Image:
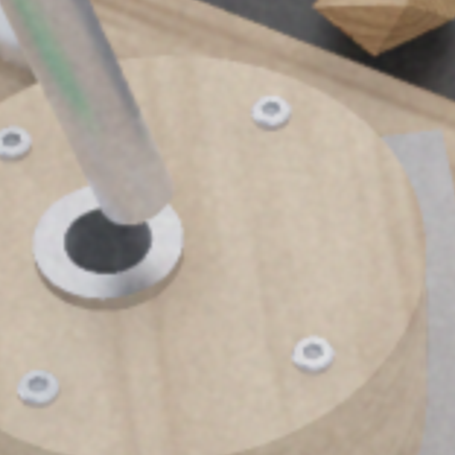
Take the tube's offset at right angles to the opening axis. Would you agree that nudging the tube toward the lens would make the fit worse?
Yes
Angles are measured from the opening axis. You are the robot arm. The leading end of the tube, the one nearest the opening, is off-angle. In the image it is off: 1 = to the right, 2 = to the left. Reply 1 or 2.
1
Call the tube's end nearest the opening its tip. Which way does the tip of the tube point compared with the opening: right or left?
Right
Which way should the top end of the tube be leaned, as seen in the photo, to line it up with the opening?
Right
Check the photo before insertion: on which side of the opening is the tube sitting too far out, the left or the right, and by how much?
The right, 4 mm
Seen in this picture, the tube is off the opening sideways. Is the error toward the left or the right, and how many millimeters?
Toward the right, 4 mm
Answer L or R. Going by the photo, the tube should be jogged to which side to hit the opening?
L
